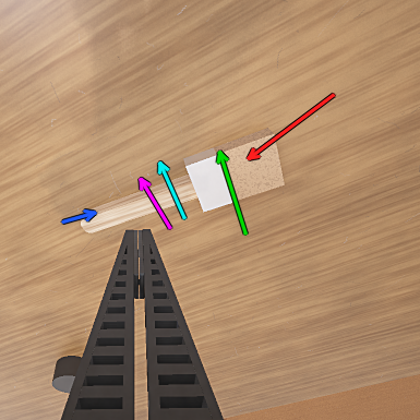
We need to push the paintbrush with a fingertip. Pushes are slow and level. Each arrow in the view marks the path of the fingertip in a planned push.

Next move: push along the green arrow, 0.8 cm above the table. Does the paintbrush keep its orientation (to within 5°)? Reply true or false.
false
